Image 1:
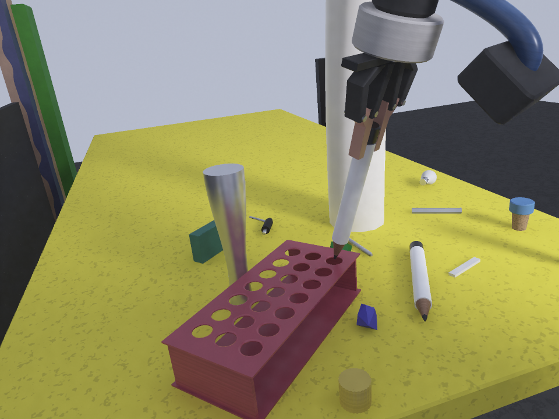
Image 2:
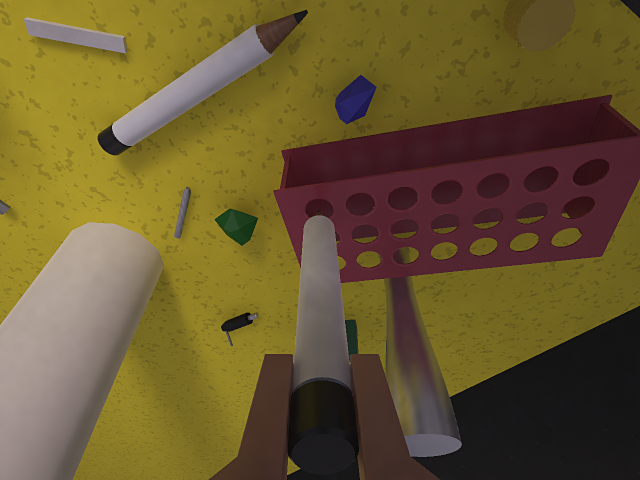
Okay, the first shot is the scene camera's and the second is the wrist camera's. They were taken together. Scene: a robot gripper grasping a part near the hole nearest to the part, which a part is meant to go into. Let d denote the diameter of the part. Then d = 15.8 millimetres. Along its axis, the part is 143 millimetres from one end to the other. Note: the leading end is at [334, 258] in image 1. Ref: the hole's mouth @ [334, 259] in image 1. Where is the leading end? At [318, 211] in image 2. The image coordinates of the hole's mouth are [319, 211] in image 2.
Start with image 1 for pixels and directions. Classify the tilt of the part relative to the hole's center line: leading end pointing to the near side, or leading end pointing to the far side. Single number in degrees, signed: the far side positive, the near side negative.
13.4
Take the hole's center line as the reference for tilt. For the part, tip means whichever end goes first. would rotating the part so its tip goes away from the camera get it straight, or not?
no
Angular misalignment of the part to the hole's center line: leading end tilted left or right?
Left
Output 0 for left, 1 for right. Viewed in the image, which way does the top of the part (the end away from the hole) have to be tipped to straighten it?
0
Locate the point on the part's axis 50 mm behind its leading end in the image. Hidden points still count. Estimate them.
[345, 218]
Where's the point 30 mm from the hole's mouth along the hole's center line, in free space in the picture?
[332, 232]
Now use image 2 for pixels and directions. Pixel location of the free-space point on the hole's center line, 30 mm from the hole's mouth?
[317, 248]
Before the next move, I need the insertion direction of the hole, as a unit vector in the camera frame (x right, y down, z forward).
[0.04, -0.70, 0.71]
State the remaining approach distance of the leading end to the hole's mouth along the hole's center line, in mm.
1.5 mm
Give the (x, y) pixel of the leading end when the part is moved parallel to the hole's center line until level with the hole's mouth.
[318, 210]
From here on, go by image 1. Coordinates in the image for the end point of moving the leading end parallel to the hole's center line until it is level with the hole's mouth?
[334, 260]
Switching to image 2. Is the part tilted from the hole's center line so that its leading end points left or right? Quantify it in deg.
Left, 1.4°
